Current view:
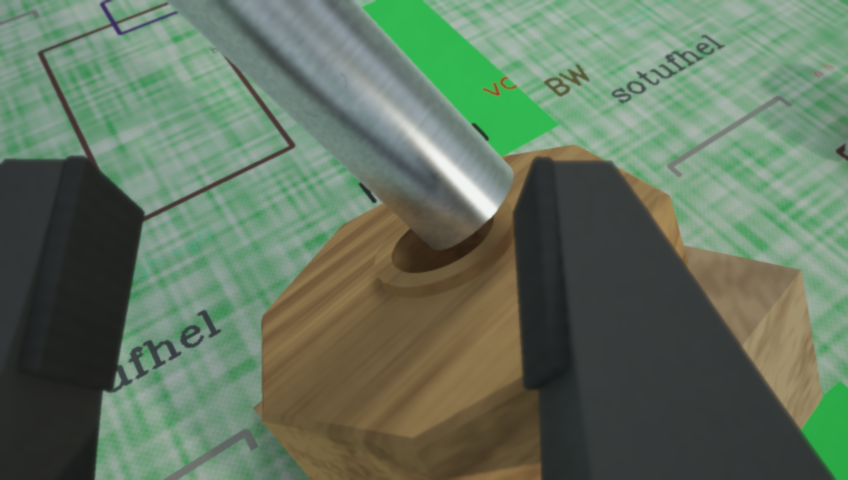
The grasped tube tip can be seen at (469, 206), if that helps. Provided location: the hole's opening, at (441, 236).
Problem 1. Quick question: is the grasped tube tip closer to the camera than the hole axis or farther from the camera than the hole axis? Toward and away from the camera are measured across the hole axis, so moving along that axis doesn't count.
closer
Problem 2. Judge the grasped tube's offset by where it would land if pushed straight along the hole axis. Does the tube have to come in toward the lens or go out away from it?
out
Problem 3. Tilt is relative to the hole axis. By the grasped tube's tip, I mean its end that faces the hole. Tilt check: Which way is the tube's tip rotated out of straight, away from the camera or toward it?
The tip is rotated 4.7° toward the camera.
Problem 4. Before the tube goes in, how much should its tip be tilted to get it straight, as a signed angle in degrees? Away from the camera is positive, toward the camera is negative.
+4.7°
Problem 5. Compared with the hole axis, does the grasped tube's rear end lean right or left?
left
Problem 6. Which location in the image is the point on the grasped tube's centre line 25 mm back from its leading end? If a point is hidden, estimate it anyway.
(383, 120)
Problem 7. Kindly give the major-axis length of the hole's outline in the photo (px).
111
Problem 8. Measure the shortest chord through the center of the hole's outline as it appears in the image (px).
53
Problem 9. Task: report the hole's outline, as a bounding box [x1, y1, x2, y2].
[391, 204, 493, 273]
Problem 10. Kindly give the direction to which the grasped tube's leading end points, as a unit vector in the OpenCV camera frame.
[0.68, 0.64, 0.35]
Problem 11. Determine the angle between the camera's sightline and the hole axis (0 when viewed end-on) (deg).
61.7
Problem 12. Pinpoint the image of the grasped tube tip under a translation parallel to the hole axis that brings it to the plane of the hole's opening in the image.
(479, 228)
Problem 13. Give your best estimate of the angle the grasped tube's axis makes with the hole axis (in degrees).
18.8
